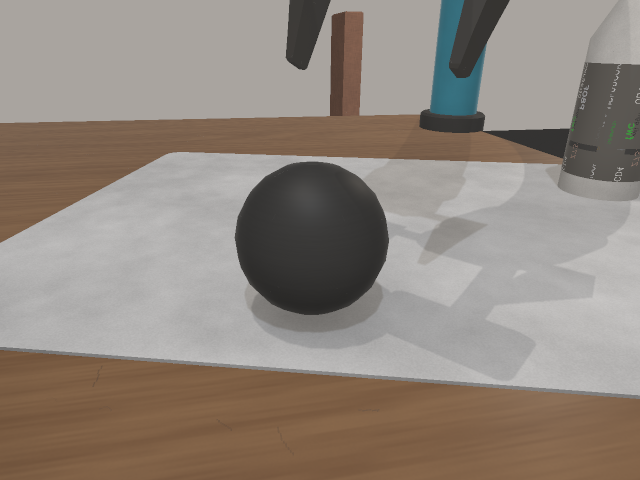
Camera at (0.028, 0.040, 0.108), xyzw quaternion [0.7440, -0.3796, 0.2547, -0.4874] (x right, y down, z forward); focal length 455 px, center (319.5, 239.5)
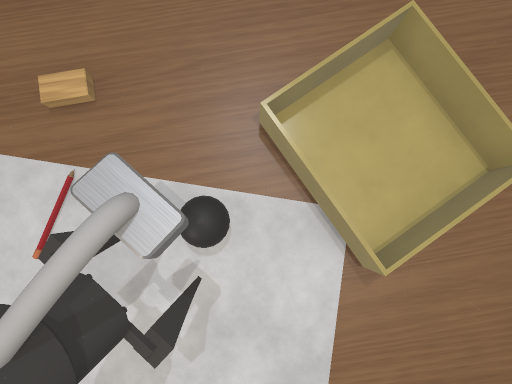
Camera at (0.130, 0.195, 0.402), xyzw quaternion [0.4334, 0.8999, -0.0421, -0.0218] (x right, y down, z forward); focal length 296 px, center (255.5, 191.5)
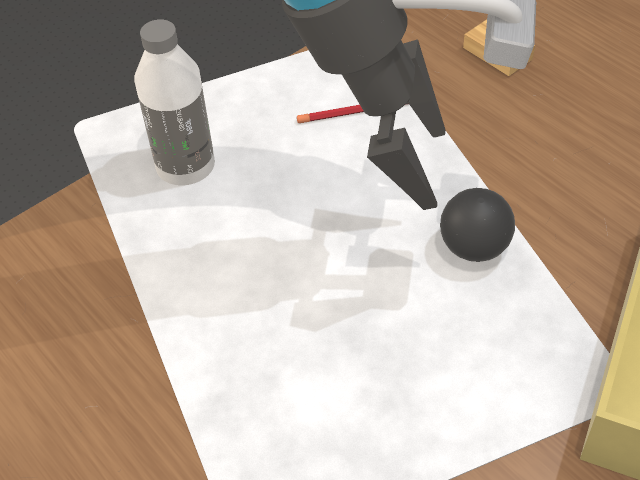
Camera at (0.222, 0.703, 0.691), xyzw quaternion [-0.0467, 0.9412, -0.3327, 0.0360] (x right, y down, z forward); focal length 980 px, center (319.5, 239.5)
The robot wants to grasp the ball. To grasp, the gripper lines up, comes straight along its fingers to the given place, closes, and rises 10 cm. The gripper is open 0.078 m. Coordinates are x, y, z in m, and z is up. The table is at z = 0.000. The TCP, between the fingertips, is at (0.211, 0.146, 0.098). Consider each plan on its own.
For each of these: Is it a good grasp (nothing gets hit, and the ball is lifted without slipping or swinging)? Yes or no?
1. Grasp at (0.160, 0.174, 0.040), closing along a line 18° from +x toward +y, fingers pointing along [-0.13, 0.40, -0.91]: No
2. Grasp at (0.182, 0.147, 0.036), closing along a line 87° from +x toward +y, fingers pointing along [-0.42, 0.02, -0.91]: Yes
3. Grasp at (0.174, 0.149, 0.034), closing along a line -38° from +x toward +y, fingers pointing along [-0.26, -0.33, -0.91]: Yes
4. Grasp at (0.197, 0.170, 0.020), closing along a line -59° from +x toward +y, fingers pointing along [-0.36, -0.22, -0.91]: No
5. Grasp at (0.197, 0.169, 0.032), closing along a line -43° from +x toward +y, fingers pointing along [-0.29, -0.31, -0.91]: No
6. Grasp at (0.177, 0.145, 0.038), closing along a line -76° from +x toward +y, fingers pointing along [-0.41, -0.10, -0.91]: Yes
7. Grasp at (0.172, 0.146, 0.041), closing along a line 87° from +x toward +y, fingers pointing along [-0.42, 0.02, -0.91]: Yes
